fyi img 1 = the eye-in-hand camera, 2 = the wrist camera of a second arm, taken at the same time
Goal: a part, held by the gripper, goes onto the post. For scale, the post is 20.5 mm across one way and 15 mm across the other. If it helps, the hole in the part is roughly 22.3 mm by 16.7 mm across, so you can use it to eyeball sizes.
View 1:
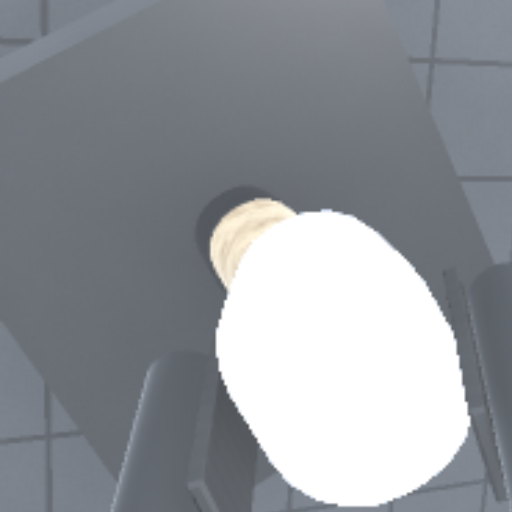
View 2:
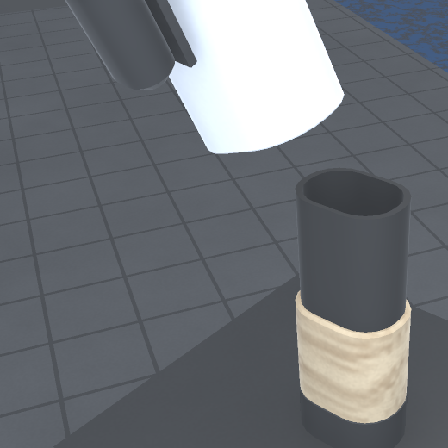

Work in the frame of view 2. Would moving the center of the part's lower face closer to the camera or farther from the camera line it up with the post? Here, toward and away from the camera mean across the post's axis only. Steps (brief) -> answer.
View 2: leading end at [274, 121], post at [352, 192]
View 1: leading end at [330, 313], post at [364, 351]
Let g be the gap along the axis, d the offset away from view 2's camera, and s the offset to the right in view 2
s ≈ -12.9 mm
In view 2 it looks 11.9 mm out along the axis: 0.88 g + 0.47 d + 0.03 s = 11.9
In view 1 it looks -0.7 mm across the axis (down is positive): -0.92 d - 0.39 s = -0.7
Solving: g = 10.6 mm, d = 6.2 mm
So: Closer
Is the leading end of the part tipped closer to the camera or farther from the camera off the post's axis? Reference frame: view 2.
Closer
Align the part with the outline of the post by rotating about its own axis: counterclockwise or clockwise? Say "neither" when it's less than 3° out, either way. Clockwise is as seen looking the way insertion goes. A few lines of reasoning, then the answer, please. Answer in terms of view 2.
Across its leading end, its midline runs from [237, 153] to [309, 92]
Matched to the post, that would run from [236, 153] to [310, 92]
So it's rolled about 1° counterclockwise
So: neither
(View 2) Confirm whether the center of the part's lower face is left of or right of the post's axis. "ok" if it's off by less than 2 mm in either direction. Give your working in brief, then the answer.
Leading end at [274, 121], post at [352, 192]
Gap along the axis ≈ 10.6 mm
Pushed straight on, it lands at [278, 178]
Its miss has a component of 73.7 px left
Scale that way ≈ 5.7 px/mm
Offset = 73.7 / 5.7 = 12.9 mm
So: Left
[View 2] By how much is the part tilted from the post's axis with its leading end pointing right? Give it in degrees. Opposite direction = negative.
+22
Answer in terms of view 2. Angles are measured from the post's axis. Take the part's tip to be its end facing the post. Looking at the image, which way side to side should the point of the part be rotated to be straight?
Left
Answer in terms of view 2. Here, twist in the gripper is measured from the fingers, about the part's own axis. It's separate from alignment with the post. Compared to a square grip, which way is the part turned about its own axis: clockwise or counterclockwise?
Counterclockwise
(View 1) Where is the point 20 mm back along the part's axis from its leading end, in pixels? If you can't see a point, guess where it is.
[339, 342]
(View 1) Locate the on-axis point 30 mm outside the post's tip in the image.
[464, 444]
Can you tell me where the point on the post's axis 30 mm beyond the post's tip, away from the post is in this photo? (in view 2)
[352, 12]
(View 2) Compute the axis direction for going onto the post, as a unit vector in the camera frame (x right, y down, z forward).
[0.02, 0.80, 0.60]
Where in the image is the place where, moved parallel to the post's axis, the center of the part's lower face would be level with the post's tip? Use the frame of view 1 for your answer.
[302, 287]
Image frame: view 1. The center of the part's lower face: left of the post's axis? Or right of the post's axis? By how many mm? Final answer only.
8.9 mm left
